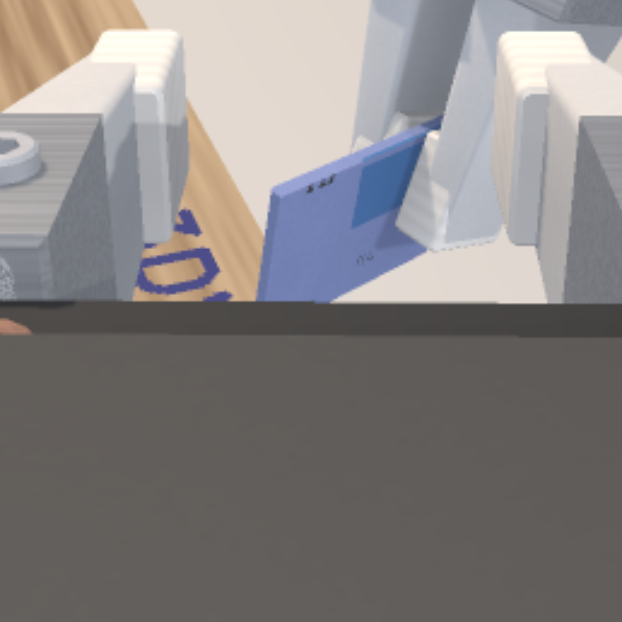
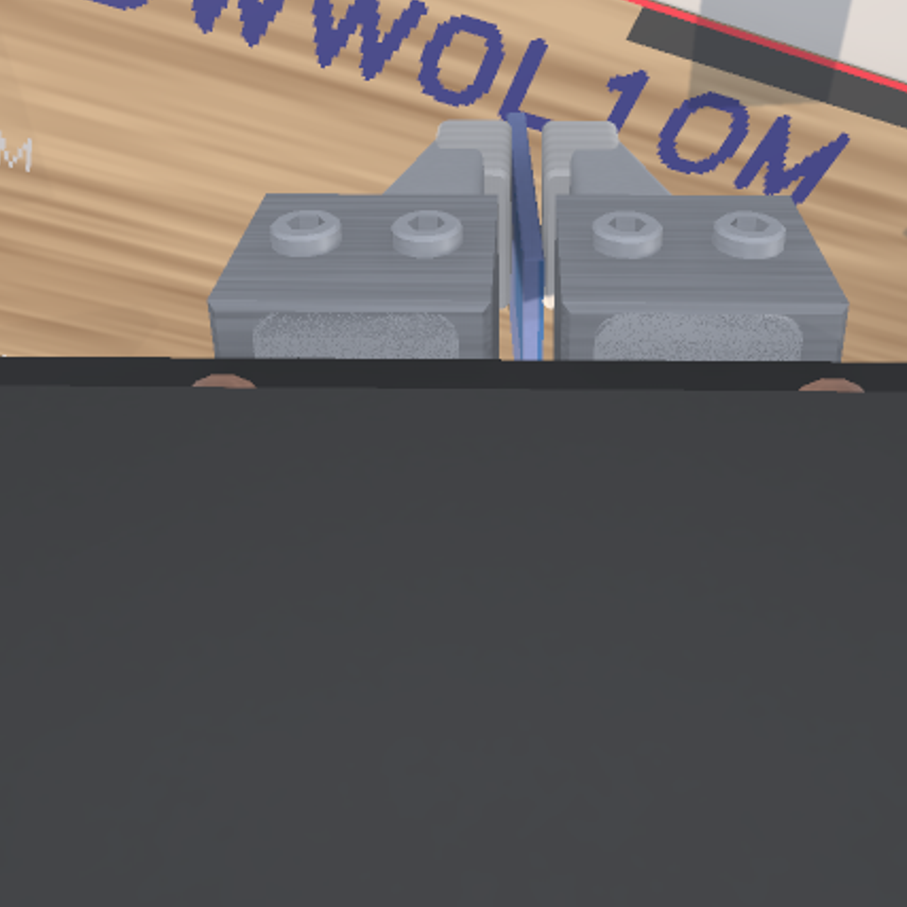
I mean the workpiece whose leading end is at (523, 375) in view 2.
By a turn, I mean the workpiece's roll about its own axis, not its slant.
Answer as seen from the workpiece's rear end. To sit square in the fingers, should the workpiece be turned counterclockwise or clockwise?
clockwise
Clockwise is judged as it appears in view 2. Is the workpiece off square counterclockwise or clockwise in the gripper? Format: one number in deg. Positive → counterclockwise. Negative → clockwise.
5
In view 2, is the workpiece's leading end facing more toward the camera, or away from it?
away
